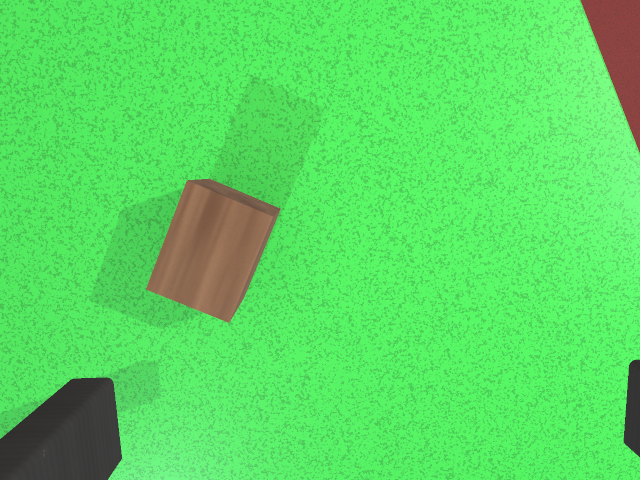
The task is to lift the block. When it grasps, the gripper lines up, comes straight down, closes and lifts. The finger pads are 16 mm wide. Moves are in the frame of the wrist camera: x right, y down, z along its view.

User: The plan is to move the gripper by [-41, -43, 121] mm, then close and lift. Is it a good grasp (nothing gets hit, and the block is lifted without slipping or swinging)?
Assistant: Yes.

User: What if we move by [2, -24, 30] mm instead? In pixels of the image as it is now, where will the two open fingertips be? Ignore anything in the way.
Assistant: [174, 291] and [560, 278]

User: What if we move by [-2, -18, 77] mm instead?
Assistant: [204, 292] and [484, 282]

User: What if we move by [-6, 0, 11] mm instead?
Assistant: [112, 401] and [567, 386]

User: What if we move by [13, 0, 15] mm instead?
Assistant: [199, 395] and [638, 381]

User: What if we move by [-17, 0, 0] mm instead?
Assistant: [38, 419] and [545, 403]
